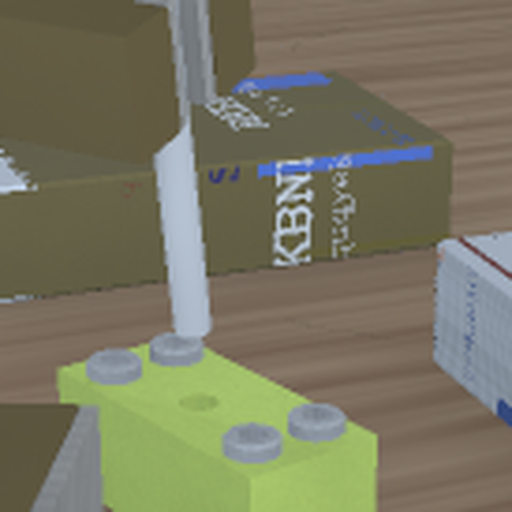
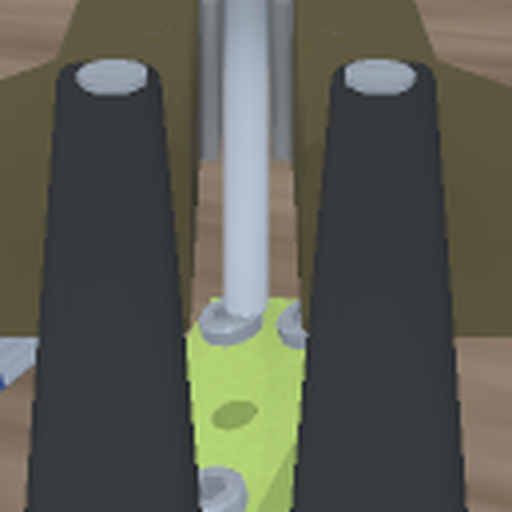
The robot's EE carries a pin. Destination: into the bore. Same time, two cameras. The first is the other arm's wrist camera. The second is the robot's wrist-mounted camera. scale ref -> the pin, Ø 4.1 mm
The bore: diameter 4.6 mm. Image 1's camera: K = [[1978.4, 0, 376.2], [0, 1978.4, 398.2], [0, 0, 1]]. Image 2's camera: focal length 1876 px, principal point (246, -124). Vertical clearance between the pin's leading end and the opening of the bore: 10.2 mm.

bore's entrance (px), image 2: (234, 414)
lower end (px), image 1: (193, 333)
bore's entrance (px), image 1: (199, 402)
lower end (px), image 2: (246, 311)
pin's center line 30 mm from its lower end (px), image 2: (246, 22)
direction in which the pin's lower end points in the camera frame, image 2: [0.00, 0.96, 0.29]
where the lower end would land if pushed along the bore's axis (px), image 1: (194, 415)
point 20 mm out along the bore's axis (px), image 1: (197, 240)
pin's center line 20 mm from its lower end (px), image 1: (176, 178)

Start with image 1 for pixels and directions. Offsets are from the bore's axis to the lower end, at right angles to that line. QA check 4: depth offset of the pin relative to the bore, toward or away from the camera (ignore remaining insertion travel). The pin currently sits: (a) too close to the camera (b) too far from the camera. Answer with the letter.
a

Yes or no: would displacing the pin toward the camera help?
No

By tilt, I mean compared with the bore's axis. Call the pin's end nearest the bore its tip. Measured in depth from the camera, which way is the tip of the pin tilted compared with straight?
Away from the camera

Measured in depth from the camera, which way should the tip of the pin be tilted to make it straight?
Toward the camera

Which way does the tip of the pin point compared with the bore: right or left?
Right

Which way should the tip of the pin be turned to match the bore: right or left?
Left
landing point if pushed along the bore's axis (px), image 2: (268, 399)

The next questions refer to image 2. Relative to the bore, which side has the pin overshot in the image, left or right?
Right

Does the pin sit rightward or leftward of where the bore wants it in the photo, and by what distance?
Rightward, 4 mm
